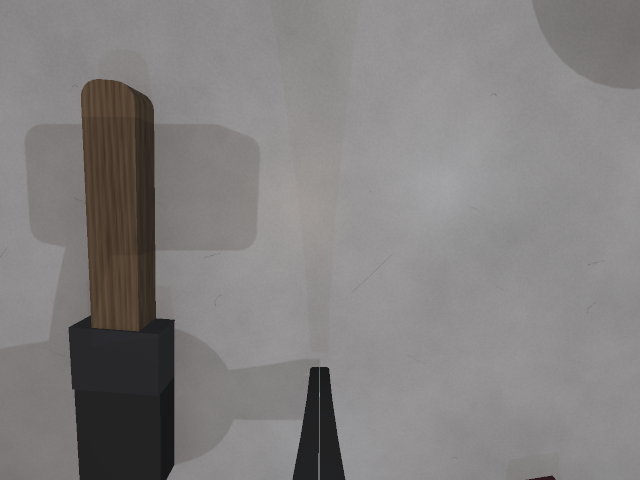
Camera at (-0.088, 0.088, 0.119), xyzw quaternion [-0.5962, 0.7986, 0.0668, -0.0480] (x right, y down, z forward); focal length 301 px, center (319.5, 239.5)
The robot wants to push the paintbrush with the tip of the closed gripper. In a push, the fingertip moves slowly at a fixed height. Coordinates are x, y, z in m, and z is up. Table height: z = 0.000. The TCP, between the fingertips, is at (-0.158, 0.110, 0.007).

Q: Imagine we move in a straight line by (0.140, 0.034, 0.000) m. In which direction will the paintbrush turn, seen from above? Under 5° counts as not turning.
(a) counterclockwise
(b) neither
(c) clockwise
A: b
